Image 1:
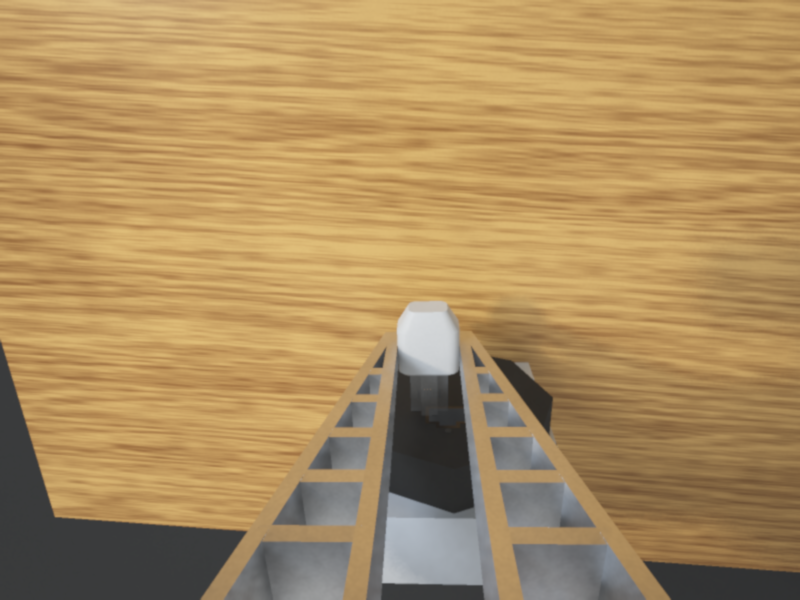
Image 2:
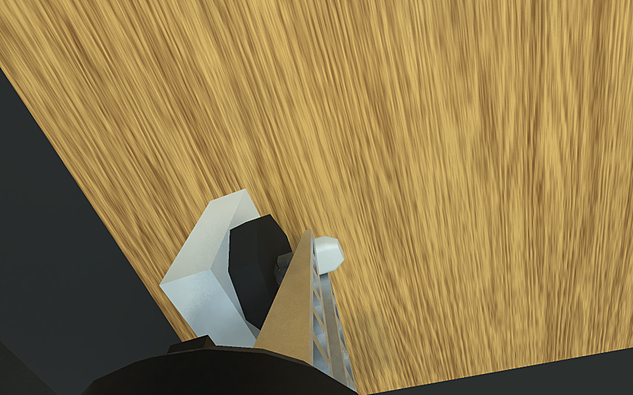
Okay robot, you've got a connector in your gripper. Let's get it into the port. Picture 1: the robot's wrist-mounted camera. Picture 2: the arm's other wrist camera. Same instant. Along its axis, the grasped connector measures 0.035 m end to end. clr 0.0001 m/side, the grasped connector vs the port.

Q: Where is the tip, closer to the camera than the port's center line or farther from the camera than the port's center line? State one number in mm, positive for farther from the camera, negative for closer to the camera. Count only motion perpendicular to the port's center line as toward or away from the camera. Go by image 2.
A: -3.3

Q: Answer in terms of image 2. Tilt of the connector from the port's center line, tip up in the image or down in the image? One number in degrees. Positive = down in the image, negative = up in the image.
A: 0

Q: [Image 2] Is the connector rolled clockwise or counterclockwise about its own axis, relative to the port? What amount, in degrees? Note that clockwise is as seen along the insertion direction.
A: 0°
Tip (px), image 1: (429, 405)
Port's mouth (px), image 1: (447, 414)
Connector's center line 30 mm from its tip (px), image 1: (428, 322)
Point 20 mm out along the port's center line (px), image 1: (447, 361)
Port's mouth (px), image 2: (279, 277)
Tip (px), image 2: (281, 267)
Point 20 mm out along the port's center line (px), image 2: (312, 267)
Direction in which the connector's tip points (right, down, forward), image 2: [-0.93, 0.32, 0.17]
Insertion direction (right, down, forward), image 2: [-0.93, 0.32, 0.17]
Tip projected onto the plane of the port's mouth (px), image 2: (275, 269)
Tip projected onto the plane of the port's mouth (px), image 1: (429, 414)
